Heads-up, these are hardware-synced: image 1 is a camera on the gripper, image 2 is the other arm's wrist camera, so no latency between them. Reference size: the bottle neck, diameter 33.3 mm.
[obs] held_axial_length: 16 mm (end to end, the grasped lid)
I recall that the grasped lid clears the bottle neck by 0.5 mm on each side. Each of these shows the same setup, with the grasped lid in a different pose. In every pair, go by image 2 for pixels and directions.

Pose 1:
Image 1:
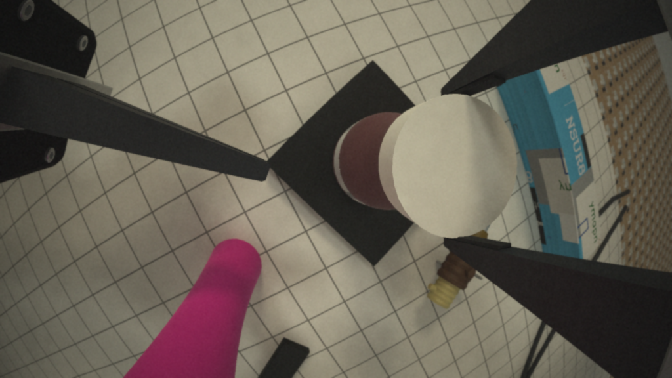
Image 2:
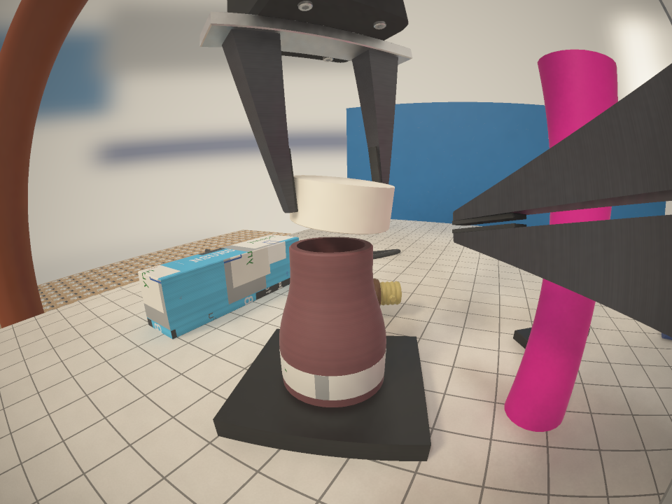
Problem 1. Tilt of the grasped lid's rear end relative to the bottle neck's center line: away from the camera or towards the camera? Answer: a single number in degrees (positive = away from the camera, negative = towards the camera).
-3
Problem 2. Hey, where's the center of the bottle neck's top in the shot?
(331, 244)
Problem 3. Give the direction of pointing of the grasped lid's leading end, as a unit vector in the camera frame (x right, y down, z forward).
[-0.10, 0.95, 0.29]
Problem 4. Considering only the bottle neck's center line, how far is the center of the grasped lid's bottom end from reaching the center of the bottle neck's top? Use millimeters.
9.0 mm

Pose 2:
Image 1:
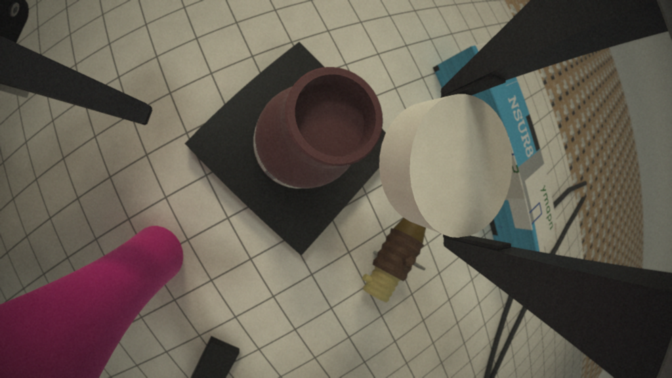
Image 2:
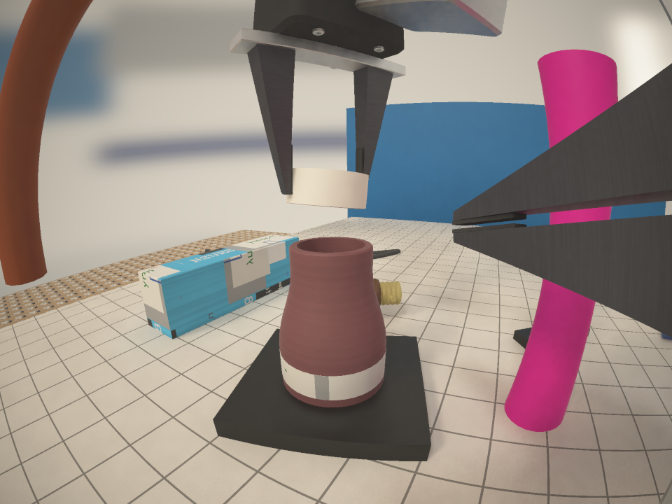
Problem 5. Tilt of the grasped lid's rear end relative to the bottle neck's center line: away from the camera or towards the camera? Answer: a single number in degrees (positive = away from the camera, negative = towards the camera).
3
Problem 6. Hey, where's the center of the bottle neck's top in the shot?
(331, 244)
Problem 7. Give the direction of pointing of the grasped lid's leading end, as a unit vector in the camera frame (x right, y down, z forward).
[-0.08, 0.98, 0.17]
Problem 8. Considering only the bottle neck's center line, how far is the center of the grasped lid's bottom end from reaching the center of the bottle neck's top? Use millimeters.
12.6 mm

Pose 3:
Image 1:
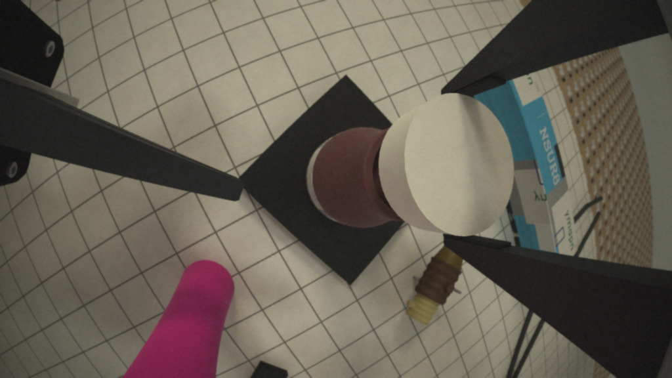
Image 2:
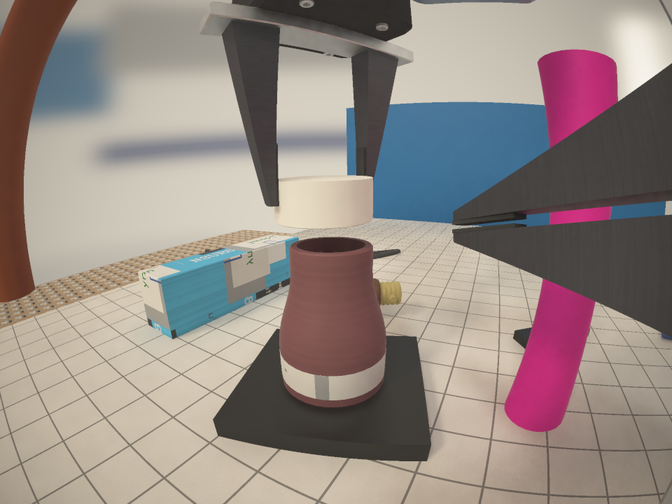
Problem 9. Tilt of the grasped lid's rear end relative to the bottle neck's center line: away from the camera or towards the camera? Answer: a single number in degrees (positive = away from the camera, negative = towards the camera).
-3
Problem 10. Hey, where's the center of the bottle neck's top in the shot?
(331, 244)
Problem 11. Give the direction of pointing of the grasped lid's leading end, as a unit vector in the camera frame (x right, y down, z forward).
[0.02, 0.96, 0.29]
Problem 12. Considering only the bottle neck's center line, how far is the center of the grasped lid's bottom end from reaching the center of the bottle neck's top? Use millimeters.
10.0 mm

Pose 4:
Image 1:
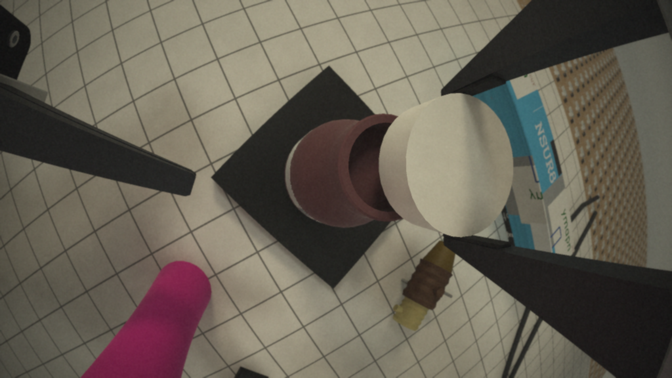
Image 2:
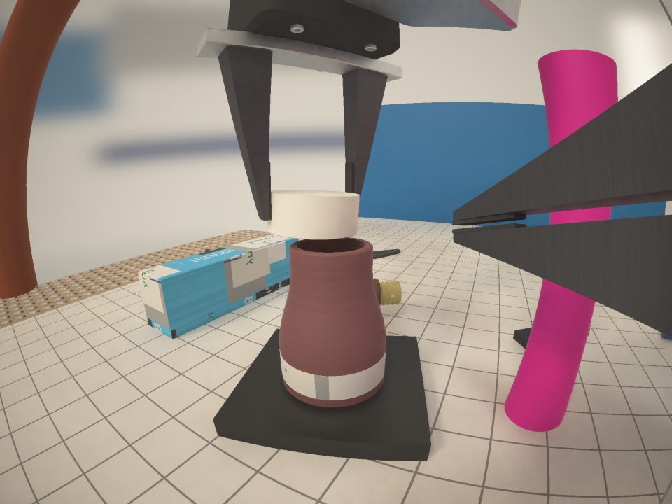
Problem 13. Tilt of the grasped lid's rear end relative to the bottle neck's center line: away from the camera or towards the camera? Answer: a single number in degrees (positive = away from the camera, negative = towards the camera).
-1
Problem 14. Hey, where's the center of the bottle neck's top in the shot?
(331, 244)
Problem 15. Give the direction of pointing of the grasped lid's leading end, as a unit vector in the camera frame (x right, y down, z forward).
[-0.05, 0.97, 0.24]
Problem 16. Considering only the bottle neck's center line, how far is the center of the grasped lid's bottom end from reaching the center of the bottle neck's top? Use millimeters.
3.9 mm

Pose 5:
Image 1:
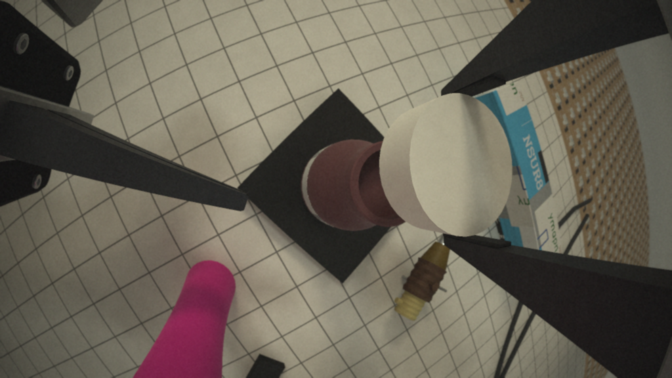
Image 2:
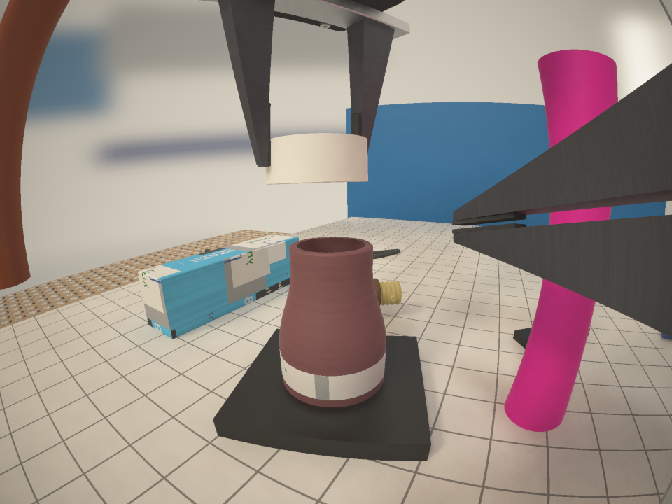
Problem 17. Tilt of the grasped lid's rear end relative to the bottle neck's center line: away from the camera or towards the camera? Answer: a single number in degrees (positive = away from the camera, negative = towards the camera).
1
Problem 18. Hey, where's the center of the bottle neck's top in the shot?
(331, 244)
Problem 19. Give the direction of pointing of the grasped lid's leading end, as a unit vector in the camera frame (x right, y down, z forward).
[0.02, 0.97, 0.23]
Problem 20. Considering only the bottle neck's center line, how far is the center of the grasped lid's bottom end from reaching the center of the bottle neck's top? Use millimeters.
24.4 mm
